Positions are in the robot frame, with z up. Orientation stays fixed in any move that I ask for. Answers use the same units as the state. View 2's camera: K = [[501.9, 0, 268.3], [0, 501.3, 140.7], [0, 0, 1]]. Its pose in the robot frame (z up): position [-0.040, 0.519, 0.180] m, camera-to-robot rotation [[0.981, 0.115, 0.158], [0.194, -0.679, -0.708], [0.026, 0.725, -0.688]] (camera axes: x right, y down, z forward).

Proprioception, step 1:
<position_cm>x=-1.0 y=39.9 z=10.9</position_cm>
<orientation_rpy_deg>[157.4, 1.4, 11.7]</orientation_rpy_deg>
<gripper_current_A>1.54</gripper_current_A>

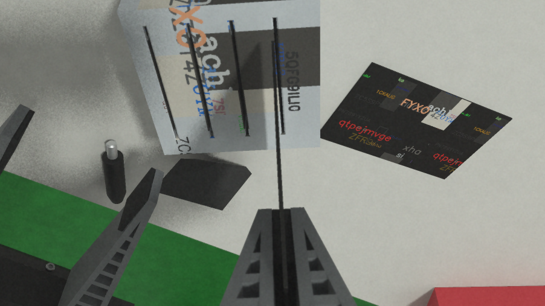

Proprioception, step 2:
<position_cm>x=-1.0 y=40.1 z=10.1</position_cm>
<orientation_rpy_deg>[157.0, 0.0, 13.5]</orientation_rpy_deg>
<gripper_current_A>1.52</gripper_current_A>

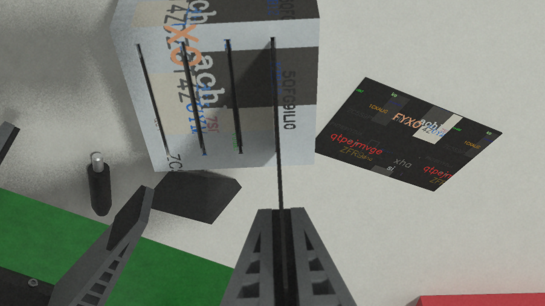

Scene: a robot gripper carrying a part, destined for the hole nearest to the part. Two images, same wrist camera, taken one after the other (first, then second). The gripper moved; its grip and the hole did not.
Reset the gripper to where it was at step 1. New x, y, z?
x=-1.0 y=39.9 z=10.9
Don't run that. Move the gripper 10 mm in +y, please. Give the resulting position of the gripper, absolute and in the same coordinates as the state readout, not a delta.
x=-1.0 y=41.1 z=10.1
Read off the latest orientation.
[157.0, 0.0, 13.5]
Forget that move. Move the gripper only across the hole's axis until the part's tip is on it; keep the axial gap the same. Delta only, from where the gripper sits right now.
x=0.0 y=0.0 z=0.0
